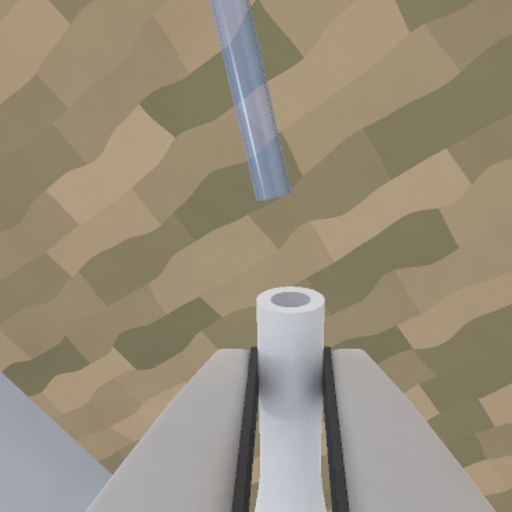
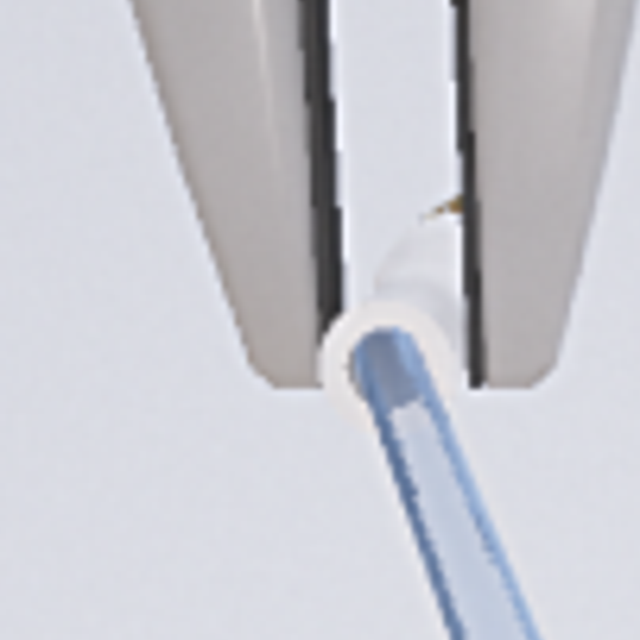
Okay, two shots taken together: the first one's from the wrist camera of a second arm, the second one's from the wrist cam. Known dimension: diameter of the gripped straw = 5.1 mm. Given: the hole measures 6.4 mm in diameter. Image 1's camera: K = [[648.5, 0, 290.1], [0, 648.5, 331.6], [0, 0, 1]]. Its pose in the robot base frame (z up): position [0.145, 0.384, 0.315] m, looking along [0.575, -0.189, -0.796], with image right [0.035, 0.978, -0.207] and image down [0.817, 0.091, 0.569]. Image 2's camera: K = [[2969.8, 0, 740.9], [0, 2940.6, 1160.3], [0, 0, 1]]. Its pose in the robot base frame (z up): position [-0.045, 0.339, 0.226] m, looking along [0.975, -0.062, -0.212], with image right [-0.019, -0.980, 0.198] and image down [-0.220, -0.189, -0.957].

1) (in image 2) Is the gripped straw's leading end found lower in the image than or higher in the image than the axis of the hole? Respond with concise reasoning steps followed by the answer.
Tip at [387, 359], hole at [386, 369]
Gap along the axis ≈ 17.0 mm
Pushed straight in, it lands at [414, 333]
Its miss has a component of 36.0 px toward the top of the picture
Scale that way ≈ 12.88 px/mm
Offset = 36.0 / 12.88 = 2.8 mm
=> higher
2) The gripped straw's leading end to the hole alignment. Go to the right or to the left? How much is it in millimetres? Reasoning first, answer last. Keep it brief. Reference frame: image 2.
Tip at [387, 359], hole at [386, 369]
Gap along the axis ≈ 17.0 mm
Pushed straight in, it lands at [414, 333]
Its miss has a component of 29.1 px to the right
Scale that way ≈ 12.59 px/mm
Offset = 29.1 / 12.59 = 2.3 mm
=> left, 2.3 mm
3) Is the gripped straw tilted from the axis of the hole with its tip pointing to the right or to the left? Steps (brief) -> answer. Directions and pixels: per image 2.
Tip at [387, 359]
50 mm back along its center line: [478, 595]
If it were straight, that would be at [281, 464]
The difference has a component of 186.9 px to the right
At about 16.92 px/mm, that's 186.9 / 16.92 = 11.0 mm
Its rear end leans asin(11.0 / 50) = 13° that way, so its tip points to the left
=> left
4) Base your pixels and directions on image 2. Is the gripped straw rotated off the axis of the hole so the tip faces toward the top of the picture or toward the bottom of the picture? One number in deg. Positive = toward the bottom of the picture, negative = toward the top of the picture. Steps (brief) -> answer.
Tip at [387, 359]
50 mm back along its center line: [478, 595]
If it were straight, that would be at [281, 464]
The difference has a component of 136.9 px toward the bottom of the picture
At about 16.92 px/mm, that's 136.9 / 16.92 = 8.1 mm
Its rear end leans asin(8.1 / 50) = 9° that way, so its tip points toward the top of the picture
=> -9
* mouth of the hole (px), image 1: [290, 299]
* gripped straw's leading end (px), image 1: [274, 196]
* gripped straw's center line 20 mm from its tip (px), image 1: [240, 48]
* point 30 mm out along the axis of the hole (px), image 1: [290, 97]
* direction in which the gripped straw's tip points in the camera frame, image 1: [0.22, 0.94, 0.27]
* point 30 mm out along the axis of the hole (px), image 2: [333, 422]
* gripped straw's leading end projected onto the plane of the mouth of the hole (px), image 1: [275, 306]
